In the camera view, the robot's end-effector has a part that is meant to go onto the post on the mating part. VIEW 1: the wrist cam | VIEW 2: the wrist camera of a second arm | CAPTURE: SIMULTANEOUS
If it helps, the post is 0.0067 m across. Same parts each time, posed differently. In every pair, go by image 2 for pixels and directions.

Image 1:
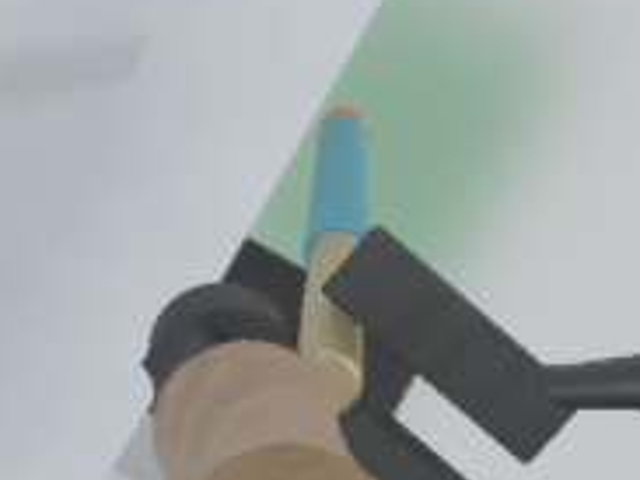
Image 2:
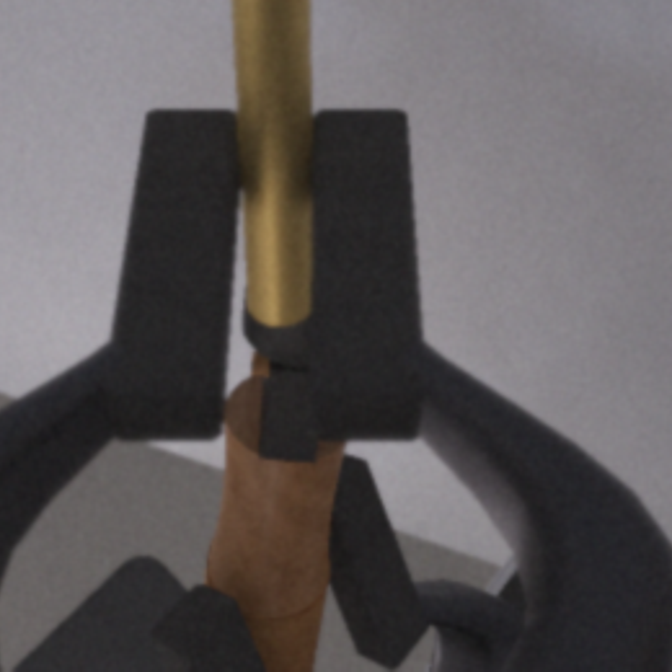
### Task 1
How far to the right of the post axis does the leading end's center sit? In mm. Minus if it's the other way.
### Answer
3

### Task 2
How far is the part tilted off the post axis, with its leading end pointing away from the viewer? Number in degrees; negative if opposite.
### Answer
7

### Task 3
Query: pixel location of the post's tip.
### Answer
[280, 305]

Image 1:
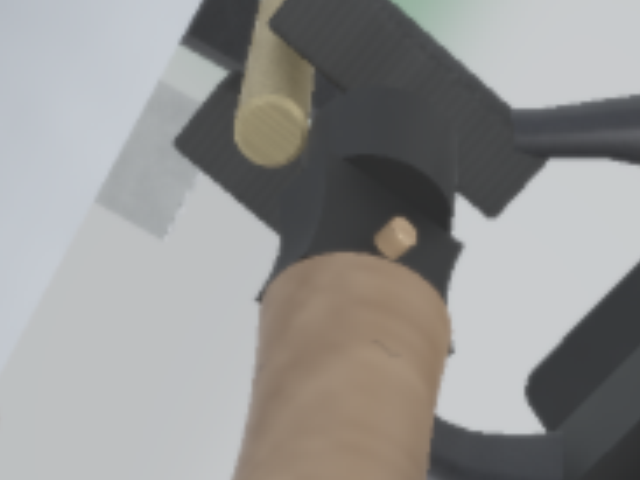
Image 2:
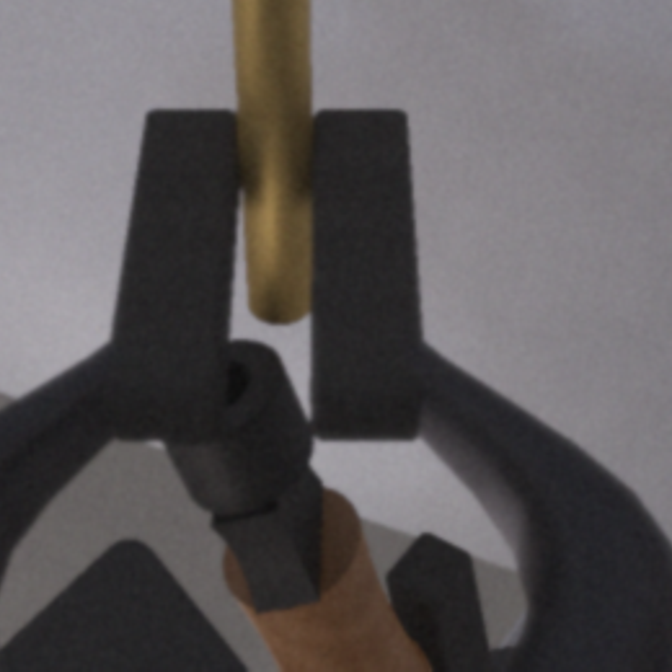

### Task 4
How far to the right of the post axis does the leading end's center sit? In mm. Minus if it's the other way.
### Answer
-7

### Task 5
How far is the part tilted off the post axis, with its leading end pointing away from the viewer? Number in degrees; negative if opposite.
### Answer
9

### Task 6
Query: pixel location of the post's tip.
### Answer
[280, 305]
